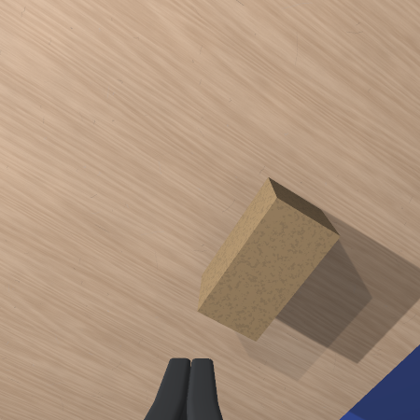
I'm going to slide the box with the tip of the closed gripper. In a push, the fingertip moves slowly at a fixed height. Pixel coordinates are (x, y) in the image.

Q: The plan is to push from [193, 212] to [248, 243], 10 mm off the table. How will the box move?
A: It slides along with almost no turn.
